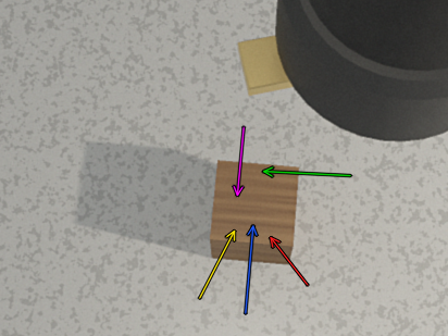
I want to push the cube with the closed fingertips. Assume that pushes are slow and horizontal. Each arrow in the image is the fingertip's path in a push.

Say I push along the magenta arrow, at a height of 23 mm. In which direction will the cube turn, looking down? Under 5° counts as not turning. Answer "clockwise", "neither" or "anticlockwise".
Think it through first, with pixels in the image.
The push goes from (243, 127) to (237, 195).
In the image, it goes mostly down.
The center of mass is at (254, 214).
The push's line passes left of the center of mass.
Pushing down, left of the center of mass, turns it counterclockwise.
Answer: anticlockwise
